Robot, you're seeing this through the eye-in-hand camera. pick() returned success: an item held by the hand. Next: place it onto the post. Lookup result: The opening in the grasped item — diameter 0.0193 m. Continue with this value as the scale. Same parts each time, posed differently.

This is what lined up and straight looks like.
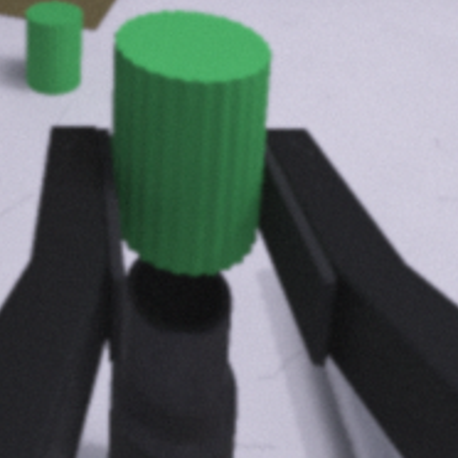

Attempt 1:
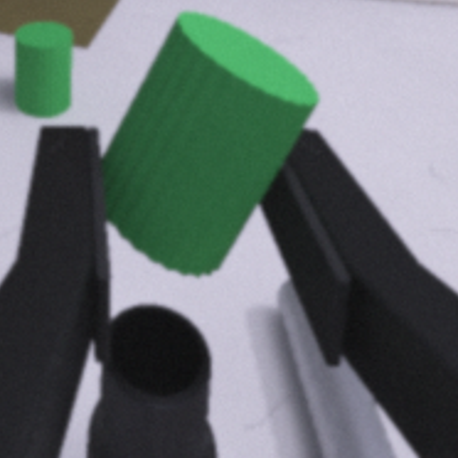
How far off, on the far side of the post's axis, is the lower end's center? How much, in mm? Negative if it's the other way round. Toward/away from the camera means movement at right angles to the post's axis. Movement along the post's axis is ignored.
4.9
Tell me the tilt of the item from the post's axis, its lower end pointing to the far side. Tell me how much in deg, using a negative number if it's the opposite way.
-6
